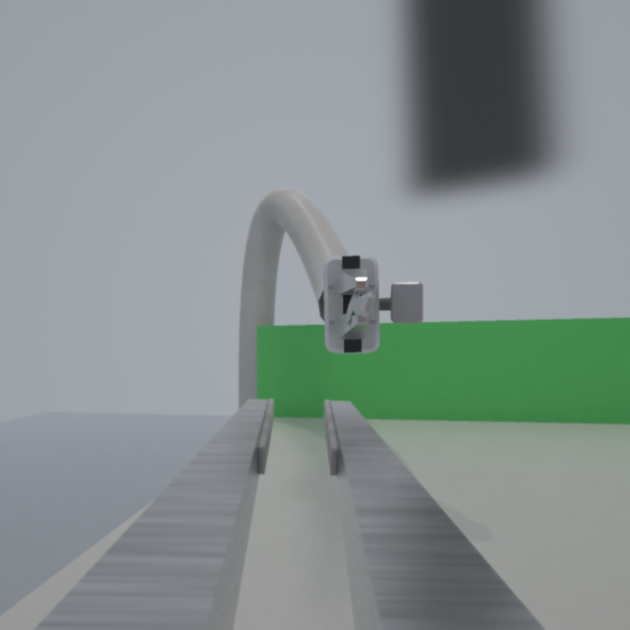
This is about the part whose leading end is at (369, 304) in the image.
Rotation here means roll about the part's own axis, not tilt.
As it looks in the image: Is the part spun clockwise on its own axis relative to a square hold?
yes
